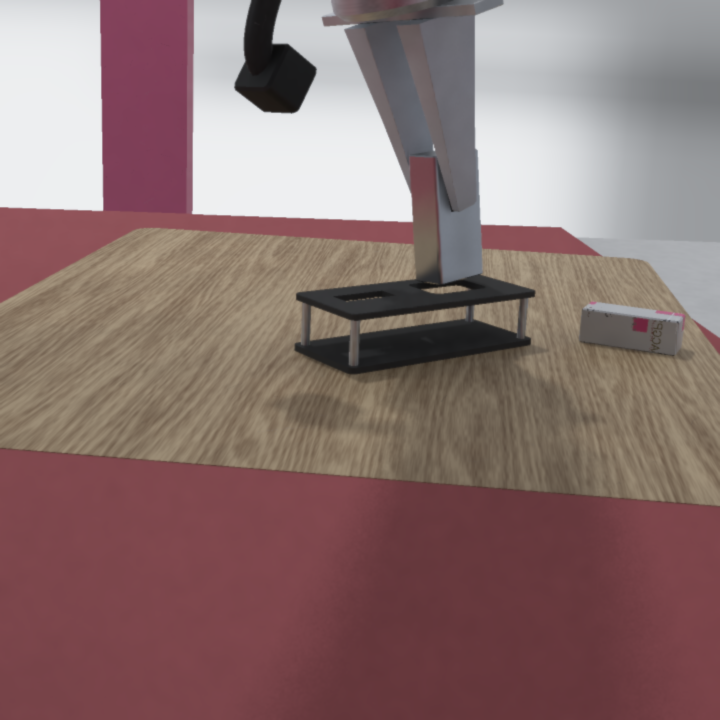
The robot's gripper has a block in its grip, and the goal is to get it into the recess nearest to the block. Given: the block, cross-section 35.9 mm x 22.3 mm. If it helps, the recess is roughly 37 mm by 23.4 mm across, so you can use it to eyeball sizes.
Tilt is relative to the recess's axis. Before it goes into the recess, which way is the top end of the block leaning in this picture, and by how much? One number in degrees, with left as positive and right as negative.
7°
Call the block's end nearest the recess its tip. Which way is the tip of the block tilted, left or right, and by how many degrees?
Right, 7 degrees
